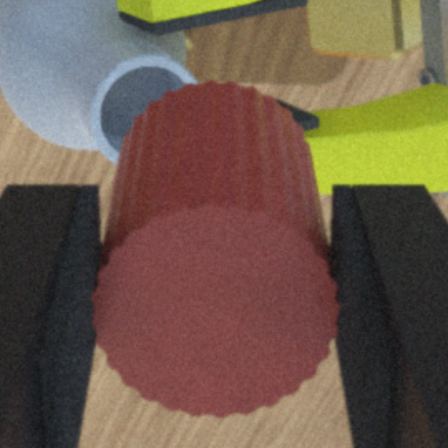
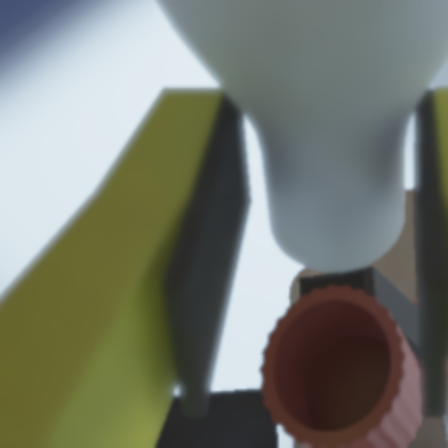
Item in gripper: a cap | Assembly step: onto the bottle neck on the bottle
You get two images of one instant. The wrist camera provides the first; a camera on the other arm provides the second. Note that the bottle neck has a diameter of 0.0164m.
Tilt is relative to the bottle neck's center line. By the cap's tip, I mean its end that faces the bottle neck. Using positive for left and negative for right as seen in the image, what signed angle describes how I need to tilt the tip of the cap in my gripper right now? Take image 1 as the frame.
17.1°
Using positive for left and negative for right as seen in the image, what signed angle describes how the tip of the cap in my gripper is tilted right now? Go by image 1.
-17.1°
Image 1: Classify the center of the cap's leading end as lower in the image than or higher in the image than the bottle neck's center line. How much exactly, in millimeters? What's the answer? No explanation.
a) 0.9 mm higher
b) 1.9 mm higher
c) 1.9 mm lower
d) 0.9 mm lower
b
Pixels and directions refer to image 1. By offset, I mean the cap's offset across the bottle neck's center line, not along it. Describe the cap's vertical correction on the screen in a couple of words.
Move it down
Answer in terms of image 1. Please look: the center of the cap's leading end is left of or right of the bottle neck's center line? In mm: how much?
0.0 mm
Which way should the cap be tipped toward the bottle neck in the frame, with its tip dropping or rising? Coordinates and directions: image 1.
dropping
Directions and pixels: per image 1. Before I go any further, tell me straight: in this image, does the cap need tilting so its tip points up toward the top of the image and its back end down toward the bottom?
No
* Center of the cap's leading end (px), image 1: [215, 169]
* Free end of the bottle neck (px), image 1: [147, 113]
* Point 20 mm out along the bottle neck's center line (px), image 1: [186, 155]
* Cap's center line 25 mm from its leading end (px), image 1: [215, 312]
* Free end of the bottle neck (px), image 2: [337, 214]
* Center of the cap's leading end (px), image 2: [331, 362]
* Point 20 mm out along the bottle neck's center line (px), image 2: [342, 313]
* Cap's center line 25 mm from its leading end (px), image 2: [361, 396]
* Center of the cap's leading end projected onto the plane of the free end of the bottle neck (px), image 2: [321, 216]
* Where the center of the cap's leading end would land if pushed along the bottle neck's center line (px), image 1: [147, 100]
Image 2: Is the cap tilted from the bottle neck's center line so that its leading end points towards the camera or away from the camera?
Towards
